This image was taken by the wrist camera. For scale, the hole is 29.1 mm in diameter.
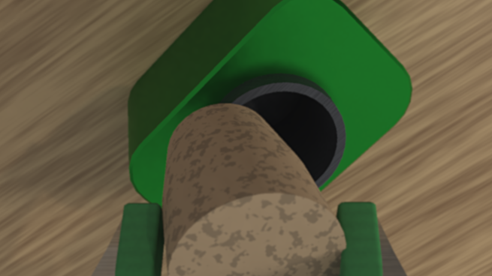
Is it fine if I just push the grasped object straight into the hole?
No. Swing the grasped object's back end 4° toward the camera, pivoting on its leading end. Shift the grasped object 12.3 mm right and 12.9 mm away from the camera. Then slide it straight in.

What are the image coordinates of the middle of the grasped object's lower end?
(220, 150)

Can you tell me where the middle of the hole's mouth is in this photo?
(278, 147)

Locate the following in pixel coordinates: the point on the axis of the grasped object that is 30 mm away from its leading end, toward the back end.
(251, 243)

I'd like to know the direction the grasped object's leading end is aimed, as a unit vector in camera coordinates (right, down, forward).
[-0.21, -0.55, 0.81]

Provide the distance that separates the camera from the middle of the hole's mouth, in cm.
15.4 cm

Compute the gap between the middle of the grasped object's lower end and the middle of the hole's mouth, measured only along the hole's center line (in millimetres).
14.6 mm

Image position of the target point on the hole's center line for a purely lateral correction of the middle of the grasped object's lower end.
(291, 179)

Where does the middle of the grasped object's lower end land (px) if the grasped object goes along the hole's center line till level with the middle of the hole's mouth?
(212, 118)

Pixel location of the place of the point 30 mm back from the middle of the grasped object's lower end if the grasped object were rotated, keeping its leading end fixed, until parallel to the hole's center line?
(243, 236)
